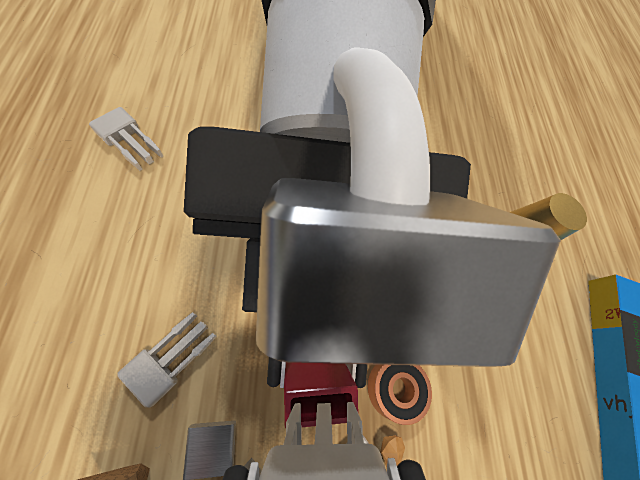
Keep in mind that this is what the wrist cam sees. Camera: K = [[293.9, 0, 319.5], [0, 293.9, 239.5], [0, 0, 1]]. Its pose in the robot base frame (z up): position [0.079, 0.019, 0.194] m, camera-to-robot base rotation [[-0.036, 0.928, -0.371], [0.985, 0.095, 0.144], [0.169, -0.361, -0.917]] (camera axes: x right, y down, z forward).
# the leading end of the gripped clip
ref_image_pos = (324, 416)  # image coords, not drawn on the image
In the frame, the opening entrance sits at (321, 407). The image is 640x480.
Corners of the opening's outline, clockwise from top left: (290, 397), (352, 392), (352, 416), (291, 423)
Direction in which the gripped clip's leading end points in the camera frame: [0.02, 0.18, 0.98]
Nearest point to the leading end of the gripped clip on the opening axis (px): (326, 426)
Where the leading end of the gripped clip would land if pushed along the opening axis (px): (320, 397)
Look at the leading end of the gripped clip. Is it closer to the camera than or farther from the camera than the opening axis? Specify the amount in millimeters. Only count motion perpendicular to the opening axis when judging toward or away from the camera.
Closer, 3.5 mm
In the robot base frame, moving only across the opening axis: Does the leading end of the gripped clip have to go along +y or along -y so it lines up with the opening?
+y
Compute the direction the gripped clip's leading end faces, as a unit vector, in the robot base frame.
[-0.19, 0.17, -0.97]
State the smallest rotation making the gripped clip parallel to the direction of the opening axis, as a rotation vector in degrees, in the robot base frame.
[-8, 9, 3]
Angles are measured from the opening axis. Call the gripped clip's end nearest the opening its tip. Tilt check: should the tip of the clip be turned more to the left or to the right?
left
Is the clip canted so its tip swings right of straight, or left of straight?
Right
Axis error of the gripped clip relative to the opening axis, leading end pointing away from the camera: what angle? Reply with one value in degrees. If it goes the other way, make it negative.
+12
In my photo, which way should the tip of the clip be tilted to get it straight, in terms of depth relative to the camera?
Toward the camera
